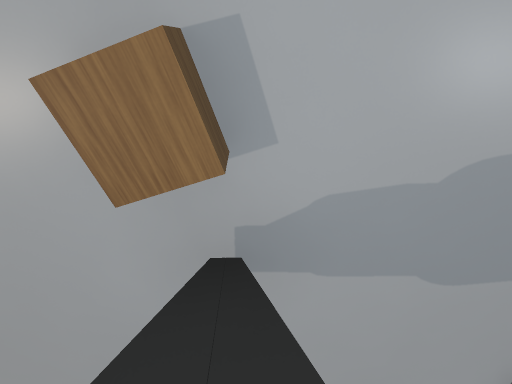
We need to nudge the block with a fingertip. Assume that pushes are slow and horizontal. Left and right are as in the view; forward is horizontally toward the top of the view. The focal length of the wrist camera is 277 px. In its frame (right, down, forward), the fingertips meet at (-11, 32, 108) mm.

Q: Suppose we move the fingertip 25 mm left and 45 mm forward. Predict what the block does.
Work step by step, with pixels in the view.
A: The push goes from (227, 273) to (139, 167).
In the view, it goes mostly up.
The center of mass is at (146, 121).
The push's line passes left of the center of mass.
Pushing up, left of the center of mass, turns it clockwise.
Answer: It slides, and turns clockwise by about 20° (seen from above).
